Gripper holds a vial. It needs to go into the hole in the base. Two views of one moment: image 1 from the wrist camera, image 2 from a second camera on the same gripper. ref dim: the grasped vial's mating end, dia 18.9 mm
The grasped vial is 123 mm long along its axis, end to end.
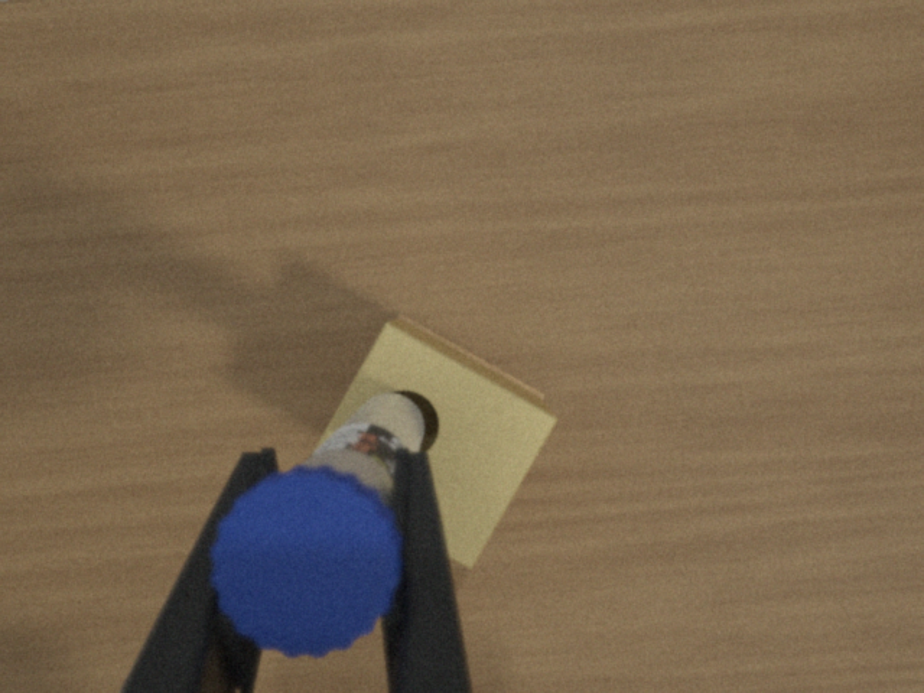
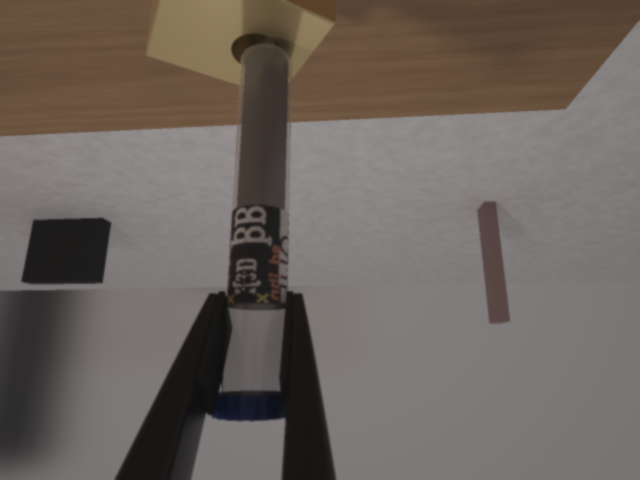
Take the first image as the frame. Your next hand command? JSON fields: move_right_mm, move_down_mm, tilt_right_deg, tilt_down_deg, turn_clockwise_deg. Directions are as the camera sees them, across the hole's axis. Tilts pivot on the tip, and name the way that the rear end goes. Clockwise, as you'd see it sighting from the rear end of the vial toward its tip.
{"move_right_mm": 3.6, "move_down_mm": 0.0, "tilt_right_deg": 0, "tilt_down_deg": 0, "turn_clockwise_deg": 0}
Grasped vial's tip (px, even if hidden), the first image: [389, 427]
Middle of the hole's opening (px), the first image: [403, 425]
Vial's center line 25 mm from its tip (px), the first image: [380, 441]
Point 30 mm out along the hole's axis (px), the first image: [395, 442]
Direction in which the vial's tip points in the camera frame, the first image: [0.00, -0.04, 1.00]
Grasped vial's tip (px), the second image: [267, 59]
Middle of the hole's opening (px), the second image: [257, 52]
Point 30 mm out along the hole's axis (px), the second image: [254, 123]
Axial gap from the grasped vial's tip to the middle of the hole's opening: 3.1 mm
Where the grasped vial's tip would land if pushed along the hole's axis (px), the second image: [267, 52]
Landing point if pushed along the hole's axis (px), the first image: [390, 425]
